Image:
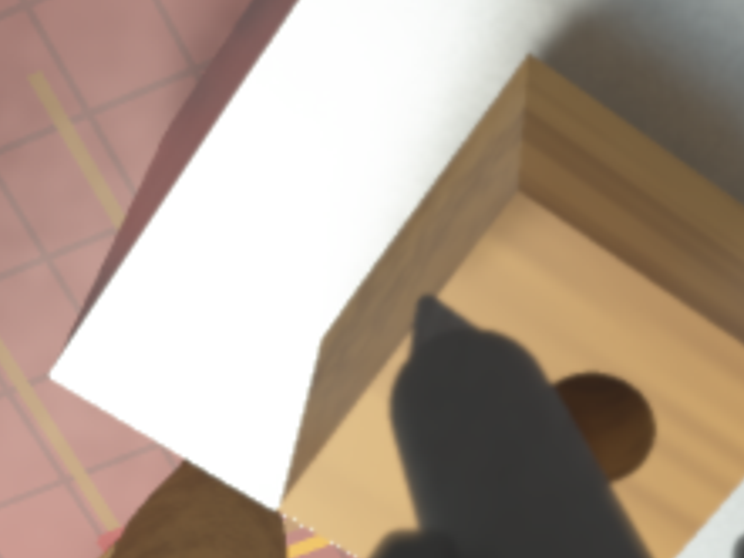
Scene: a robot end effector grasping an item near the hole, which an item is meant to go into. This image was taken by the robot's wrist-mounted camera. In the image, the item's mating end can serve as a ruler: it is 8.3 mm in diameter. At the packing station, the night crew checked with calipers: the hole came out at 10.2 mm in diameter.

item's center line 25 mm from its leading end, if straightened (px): [402, 469]
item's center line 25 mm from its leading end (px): [461, 385]
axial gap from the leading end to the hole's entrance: 0.35 cm
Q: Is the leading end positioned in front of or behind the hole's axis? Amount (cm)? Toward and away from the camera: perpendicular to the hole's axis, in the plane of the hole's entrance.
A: 1.12 cm in front
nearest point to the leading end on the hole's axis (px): [591, 451]
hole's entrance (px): [591, 430]
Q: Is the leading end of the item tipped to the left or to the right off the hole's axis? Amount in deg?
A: 8 degrees left
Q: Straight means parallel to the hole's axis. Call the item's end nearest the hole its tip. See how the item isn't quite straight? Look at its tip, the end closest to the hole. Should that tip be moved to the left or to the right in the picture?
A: Right
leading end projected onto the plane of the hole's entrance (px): [430, 285]
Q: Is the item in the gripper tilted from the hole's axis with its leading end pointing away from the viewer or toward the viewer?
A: away
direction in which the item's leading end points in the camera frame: [-0.20, -0.34, 0.92]
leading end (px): [427, 304]
